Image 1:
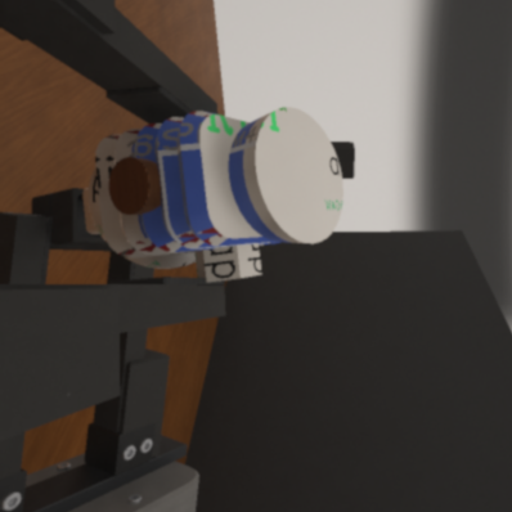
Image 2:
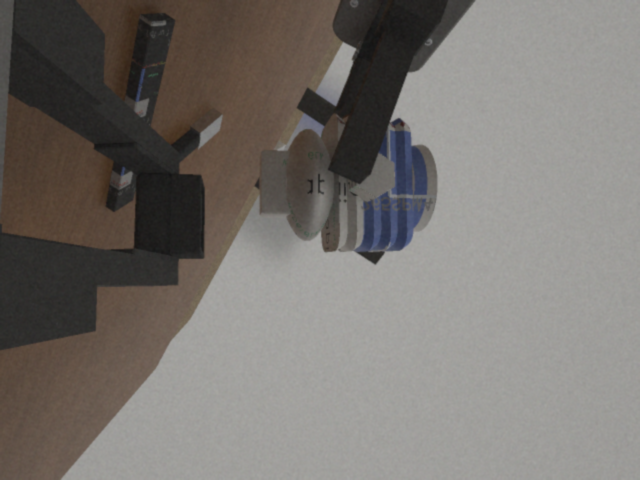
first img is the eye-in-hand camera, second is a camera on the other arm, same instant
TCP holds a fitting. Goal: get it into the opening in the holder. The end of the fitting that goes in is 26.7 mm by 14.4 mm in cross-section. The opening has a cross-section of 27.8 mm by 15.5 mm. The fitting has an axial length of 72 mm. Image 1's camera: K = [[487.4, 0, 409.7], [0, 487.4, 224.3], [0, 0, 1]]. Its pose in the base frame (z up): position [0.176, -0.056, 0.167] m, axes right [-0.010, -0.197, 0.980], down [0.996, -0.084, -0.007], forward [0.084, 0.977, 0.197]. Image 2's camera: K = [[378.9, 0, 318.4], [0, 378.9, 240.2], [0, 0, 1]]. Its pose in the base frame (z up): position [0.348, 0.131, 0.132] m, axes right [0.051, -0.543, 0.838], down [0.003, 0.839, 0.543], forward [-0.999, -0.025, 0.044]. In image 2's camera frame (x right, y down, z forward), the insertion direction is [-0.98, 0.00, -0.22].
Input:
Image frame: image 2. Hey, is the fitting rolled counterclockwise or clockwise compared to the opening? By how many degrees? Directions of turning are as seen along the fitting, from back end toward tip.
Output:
6 degrees counterclockwise

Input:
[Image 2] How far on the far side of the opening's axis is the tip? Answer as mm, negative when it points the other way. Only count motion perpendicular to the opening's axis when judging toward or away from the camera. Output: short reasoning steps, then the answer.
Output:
Image 2: tip at [260, 184], opening at [203, 218]
Image 1: tip at [122, 211], opening at [115, 218]
Let g be the gap along the axis, d the offset away from image 2's camera, and s the offset downward in image 2
s ≈ -14.5 mm
In image 2 it looks 23.4 mm out along the axis: 1.0 g + 0.08 d = 23.4
In image 1 it looks -1.7 mm across the axis (down is positive): -1.0 d + 0.01 s = -1.7
Solving: g = 23.3 mm, d = 1.6 mm
So: 1.6

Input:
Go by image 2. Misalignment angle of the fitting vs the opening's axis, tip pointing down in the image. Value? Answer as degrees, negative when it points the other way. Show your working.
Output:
Tip at [260, 184]
50 mm back along its center line: [371, 187]
If it were straight, that would be at [371, 187]
The difference has a component of 0.0 px up in the image
At about 2.23 px/mm, that's 0.0 / 2.23 = 0.0 mm
Its back end leans asin(0.0 / 50) = 0° that way
So: 0

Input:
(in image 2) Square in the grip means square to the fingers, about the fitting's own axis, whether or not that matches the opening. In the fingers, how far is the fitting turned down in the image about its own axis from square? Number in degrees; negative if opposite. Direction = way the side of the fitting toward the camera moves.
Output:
6
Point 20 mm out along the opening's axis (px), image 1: [153, 211]
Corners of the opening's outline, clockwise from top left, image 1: [77, 193], [147, 202], [148, 240], [77, 236]
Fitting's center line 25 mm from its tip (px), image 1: [178, 200]
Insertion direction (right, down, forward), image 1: [-0.92, 0.13, 0.38]
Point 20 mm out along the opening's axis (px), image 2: [252, 218]
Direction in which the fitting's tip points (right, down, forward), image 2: [-0.98, 0.00, -0.22]
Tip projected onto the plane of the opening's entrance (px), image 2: [202, 182]
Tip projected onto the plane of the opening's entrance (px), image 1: [76, 220]
